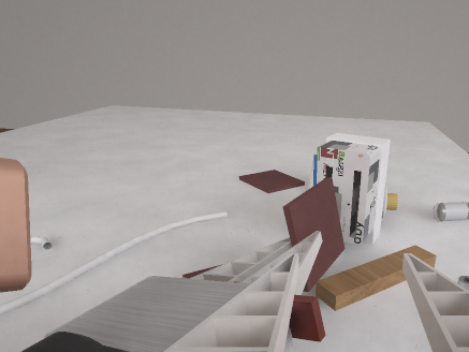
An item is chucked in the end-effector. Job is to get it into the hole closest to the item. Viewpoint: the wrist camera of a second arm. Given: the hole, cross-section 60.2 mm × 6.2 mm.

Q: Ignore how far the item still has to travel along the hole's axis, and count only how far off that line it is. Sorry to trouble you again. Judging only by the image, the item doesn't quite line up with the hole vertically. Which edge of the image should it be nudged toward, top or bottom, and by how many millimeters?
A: Bottom, 3 mm
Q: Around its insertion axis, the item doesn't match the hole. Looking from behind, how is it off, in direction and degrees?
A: Counter-clockwise by 13.9°
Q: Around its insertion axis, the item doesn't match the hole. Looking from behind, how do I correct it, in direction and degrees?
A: Clockwise by 13.9°
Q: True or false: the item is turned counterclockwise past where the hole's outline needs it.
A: True
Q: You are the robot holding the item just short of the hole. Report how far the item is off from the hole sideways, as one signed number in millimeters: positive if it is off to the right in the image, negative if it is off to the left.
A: -5 mm
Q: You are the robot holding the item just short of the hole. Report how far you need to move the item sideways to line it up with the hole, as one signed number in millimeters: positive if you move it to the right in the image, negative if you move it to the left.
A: +5 mm
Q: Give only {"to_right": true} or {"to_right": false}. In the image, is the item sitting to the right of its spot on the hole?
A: {"to_right": false}
